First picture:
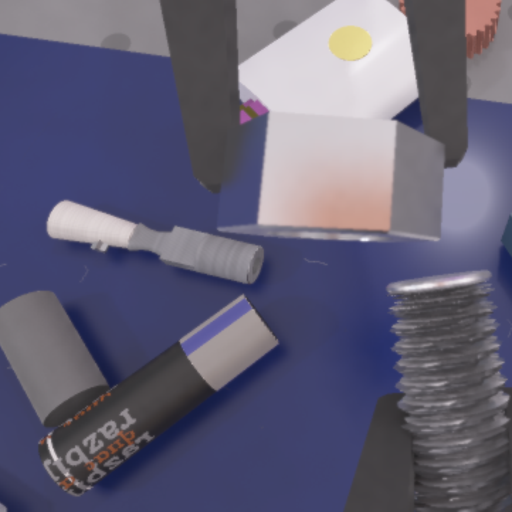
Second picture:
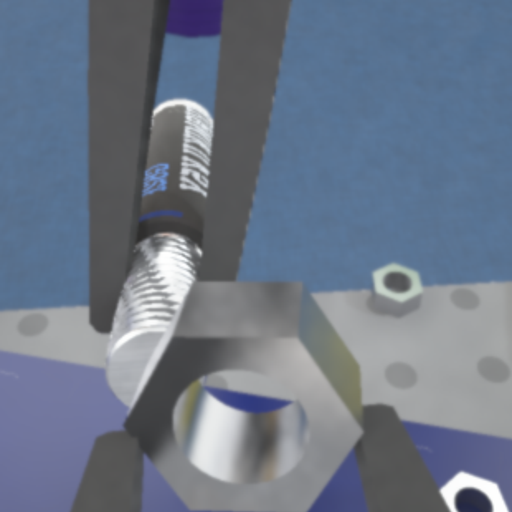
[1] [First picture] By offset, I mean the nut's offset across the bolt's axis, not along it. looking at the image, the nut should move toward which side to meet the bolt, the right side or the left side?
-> the right side

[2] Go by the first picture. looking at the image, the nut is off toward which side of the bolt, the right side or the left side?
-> the left side

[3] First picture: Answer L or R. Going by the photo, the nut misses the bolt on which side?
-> L

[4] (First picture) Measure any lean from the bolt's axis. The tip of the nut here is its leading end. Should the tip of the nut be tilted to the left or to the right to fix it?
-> The tip should be tilted to the right.

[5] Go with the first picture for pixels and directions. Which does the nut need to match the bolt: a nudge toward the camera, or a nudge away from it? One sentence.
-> It needs a nudge away from the camera.
